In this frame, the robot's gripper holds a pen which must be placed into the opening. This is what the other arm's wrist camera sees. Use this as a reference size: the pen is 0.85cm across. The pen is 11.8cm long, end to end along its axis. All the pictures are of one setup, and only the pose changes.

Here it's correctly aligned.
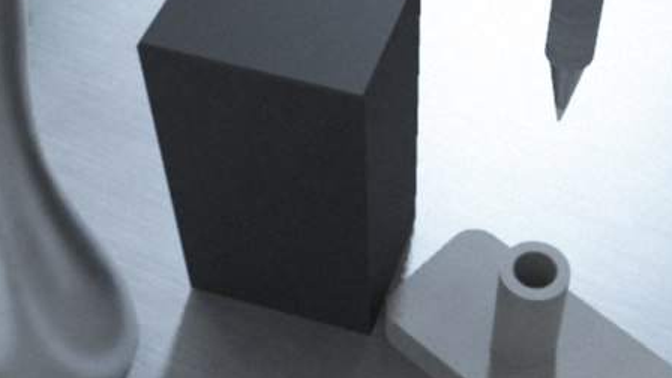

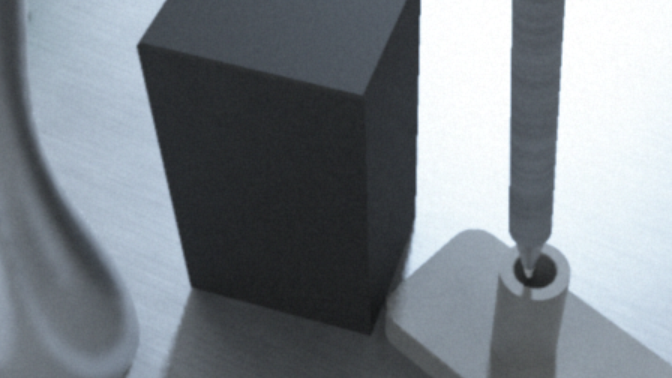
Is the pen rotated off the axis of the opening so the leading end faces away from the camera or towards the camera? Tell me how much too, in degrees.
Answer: away, 3°

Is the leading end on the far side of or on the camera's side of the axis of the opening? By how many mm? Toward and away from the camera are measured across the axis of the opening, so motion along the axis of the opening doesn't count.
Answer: camera's side, 1.9 mm

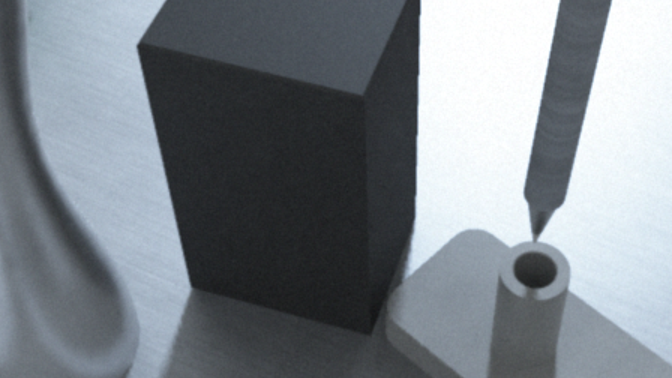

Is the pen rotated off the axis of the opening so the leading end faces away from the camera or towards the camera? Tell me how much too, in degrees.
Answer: away, 2°

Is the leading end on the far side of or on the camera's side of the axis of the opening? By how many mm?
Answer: far side, 4.9 mm

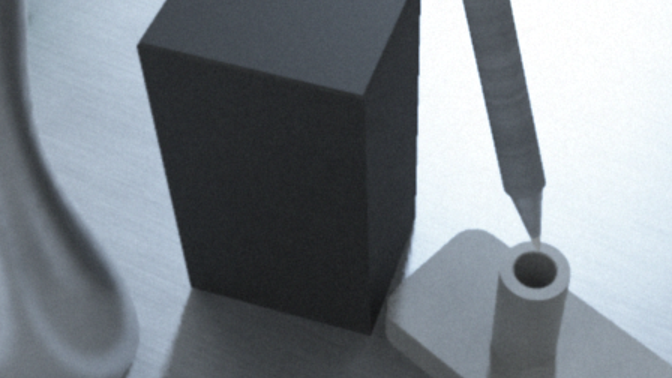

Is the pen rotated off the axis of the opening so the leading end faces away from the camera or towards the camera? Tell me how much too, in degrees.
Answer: towards, 11°

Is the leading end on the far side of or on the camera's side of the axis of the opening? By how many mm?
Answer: 0.0 mm

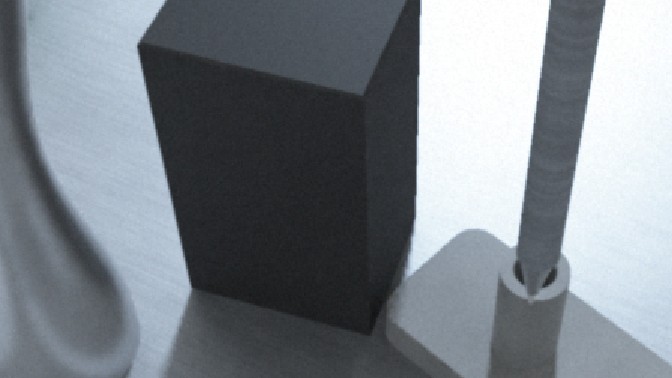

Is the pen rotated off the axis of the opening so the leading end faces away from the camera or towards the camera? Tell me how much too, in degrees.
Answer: 0°

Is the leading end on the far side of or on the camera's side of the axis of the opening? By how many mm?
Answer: camera's side, 8.0 mm

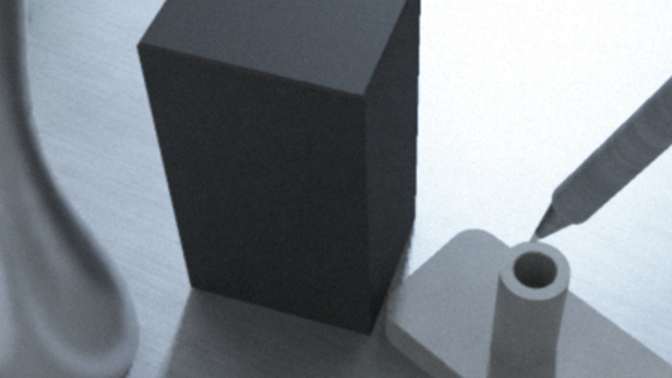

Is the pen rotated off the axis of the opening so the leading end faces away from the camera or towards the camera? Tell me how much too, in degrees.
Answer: away, 5°

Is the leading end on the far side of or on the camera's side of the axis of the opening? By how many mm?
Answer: camera's side, 0.9 mm

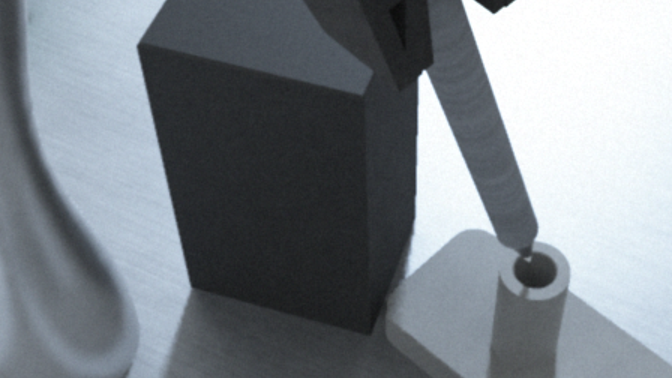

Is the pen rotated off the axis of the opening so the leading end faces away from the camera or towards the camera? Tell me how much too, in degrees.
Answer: away, 16°

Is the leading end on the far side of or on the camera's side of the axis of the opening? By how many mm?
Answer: far side, 0.3 mm

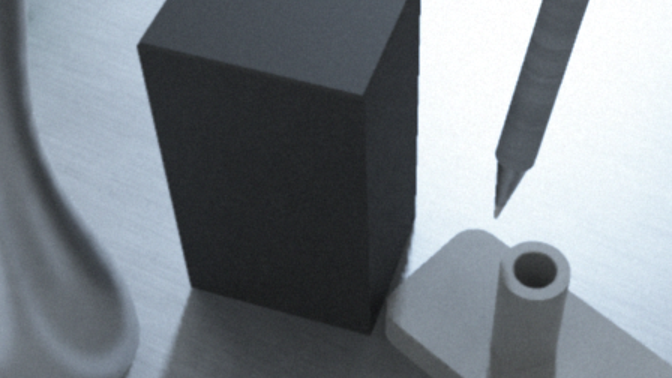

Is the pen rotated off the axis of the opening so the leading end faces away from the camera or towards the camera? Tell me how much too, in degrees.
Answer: towards, 11°

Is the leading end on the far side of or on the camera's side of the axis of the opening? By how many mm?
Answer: far side, 9.7 mm
